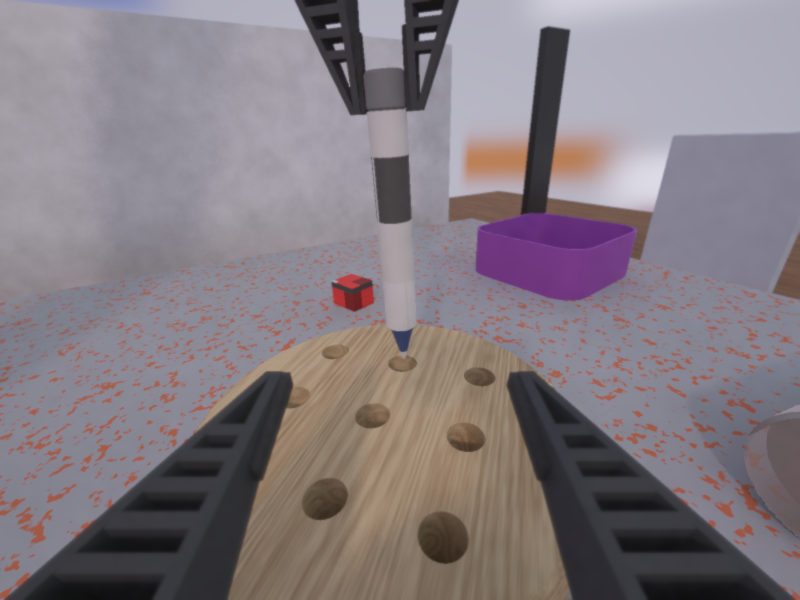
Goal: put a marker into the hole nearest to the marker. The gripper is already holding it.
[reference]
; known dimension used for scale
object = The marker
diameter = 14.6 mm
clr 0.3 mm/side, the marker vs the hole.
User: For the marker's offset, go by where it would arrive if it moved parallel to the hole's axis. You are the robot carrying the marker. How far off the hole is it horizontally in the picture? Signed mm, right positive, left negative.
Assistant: +0.9 mm
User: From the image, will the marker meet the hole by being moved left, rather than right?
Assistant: Yes
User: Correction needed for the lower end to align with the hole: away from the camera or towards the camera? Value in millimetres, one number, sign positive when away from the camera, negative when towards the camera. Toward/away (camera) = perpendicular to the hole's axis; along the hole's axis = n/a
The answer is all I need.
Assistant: 3.0
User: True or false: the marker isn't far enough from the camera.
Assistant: True
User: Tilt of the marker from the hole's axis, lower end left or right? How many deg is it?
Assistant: Right, 1°
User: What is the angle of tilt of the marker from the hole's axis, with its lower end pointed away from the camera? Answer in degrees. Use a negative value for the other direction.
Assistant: 3
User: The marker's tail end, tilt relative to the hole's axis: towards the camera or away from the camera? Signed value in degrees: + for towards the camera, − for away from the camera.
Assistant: 3
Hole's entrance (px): [402, 363]
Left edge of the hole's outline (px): [388, 363]
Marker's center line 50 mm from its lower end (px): [397, 268]
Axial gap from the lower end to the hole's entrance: 5.4 mm
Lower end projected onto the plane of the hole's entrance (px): [404, 366]
